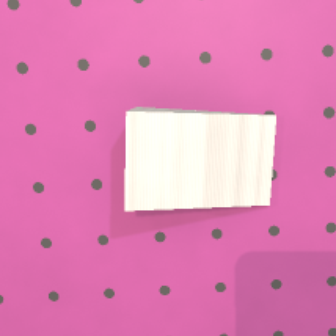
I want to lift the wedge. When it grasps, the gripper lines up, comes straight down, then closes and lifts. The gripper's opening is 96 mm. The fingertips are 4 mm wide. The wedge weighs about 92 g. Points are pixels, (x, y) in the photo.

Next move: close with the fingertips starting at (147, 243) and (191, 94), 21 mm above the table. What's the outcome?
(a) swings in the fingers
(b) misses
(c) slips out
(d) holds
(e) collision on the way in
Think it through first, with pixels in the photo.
Way in: clear.
The fingers overlap it by 10 mm from their tips.
Width at the pads: 60 mm
Once gripped, the pads press on it about 15° from head-on.
Weight: about 92 g
Center of mass: (183, 158), 7 mm horizontally from the middle of where it's gripped
The pads can hold that.
Answer: d
